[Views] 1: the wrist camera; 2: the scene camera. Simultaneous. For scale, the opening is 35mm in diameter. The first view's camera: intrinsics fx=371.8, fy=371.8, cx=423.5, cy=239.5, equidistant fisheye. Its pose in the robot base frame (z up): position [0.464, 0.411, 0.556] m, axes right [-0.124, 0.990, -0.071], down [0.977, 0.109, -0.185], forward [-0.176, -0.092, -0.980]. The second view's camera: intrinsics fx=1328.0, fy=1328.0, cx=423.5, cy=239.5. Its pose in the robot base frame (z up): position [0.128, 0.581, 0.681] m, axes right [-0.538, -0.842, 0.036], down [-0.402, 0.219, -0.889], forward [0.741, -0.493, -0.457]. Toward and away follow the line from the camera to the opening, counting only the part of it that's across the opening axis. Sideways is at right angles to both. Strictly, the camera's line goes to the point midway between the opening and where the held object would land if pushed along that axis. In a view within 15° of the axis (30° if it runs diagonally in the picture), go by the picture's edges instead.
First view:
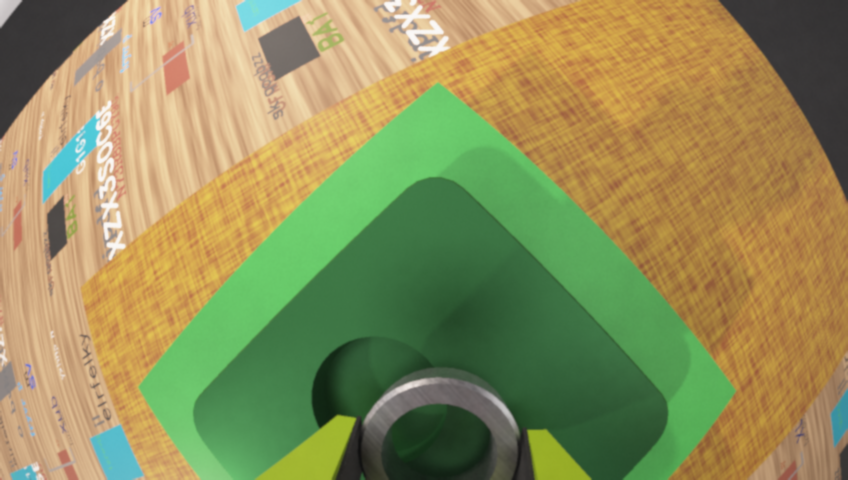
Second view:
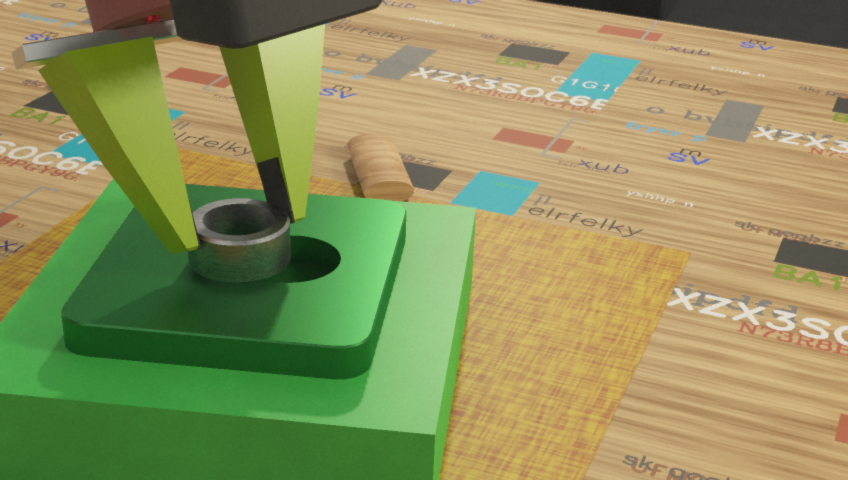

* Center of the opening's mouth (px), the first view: [376, 404]
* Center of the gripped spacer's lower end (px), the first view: [440, 434]
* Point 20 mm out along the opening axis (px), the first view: [357, 427]
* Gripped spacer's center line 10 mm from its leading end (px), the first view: [439, 449]
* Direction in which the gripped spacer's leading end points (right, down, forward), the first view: [0.07, 0.19, 0.98]
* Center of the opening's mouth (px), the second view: [290, 258]
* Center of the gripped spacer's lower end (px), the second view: [239, 257]
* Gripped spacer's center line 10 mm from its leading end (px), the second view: [238, 231]
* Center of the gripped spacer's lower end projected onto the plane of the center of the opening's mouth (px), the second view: [239, 263]
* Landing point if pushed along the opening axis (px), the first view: [441, 432]

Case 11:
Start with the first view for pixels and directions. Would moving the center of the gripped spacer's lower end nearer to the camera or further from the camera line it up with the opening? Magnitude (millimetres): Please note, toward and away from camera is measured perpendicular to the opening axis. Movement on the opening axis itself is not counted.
Nearer, 1.0 mm

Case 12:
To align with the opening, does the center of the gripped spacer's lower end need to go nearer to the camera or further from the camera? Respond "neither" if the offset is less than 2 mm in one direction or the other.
neither

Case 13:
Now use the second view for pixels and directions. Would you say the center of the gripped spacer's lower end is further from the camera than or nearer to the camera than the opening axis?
Nearer

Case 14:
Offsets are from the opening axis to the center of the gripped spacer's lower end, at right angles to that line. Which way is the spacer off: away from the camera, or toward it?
toward
